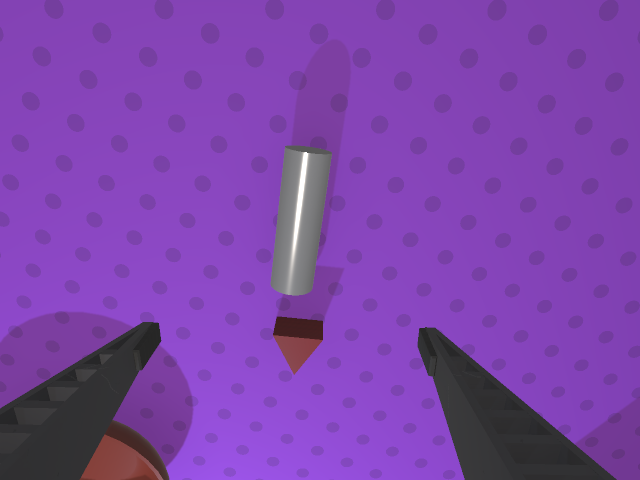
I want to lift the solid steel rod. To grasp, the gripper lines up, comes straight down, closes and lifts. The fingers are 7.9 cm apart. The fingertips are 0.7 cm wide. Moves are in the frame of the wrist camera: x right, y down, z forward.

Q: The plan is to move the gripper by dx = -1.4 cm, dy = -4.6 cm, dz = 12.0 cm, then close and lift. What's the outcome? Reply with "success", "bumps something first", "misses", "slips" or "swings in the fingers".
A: success

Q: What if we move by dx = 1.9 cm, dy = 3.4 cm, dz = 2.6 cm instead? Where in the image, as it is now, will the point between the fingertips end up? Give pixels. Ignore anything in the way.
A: [345, 409]

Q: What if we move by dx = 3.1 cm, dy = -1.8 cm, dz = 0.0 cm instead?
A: [390, 275]

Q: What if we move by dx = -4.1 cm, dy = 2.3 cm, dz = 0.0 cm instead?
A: [155, 408]

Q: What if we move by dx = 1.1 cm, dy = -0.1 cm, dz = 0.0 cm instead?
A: [325, 329]
